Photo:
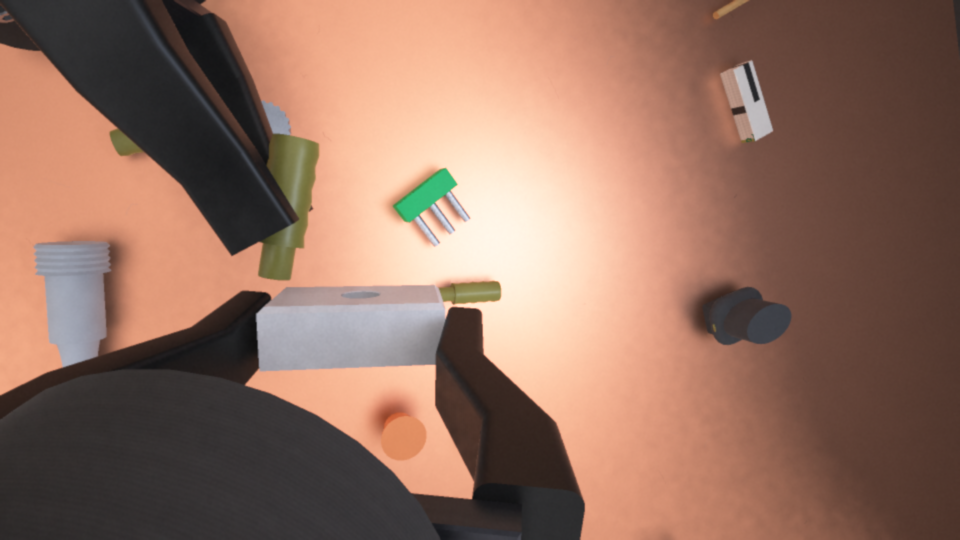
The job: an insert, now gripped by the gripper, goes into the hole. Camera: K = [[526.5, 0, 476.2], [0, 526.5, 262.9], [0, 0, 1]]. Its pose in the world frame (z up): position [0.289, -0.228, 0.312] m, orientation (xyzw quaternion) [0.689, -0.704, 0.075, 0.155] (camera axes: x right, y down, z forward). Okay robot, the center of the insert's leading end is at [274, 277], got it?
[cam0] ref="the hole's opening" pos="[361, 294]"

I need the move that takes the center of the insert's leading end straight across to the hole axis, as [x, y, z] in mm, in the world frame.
[-0.5, -22.6, 12.4]
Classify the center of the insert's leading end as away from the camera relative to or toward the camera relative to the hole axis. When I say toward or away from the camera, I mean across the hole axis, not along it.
away
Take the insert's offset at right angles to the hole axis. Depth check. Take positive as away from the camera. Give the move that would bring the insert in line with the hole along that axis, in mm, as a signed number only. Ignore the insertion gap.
-11.8
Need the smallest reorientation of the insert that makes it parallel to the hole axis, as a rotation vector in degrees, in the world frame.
[0, -3, 11]
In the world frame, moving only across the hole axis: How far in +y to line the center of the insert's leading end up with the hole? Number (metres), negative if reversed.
-0.0226
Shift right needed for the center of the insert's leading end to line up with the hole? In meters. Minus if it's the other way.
0.0229
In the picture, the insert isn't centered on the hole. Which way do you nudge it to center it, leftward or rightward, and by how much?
Rightward, 22.9 mm
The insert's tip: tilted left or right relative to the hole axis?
left
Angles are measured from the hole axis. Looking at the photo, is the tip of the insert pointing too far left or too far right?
It's pointing too far left.
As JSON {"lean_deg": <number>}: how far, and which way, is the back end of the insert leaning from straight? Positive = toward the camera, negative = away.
{"lean_deg": -3}
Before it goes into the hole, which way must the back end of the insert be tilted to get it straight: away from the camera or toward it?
The back end must be tilted 3° toward the camera.
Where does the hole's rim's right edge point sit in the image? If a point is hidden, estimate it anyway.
[379, 293]
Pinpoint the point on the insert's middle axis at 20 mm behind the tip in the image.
[285, 207]
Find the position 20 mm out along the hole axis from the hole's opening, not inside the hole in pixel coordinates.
[359, 221]
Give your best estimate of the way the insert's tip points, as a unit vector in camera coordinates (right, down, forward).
[-0.17, 0.98, 0.04]
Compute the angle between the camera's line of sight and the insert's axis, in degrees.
83
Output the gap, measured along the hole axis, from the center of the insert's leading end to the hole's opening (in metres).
0.0036
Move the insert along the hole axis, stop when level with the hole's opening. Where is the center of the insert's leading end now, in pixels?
[274, 290]
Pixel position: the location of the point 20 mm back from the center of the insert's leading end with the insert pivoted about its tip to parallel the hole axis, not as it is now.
[270, 206]
